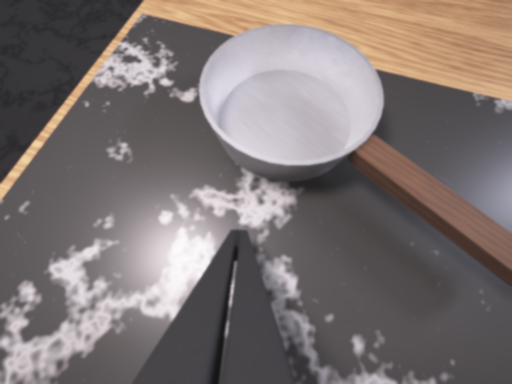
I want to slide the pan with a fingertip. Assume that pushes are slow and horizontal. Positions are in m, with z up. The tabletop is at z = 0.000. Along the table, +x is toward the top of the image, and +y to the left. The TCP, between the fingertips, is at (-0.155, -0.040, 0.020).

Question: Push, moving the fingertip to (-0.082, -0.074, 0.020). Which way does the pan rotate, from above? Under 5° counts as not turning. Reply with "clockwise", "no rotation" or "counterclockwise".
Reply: no rotation
